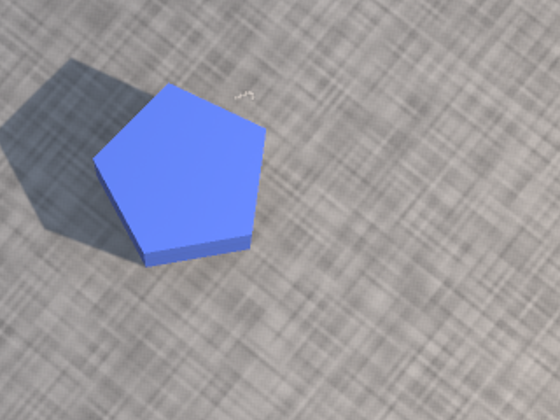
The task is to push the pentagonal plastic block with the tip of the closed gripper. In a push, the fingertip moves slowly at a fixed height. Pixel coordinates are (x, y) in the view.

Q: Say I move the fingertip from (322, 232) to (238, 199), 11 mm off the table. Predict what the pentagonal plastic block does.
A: It slides along with almost no turn.
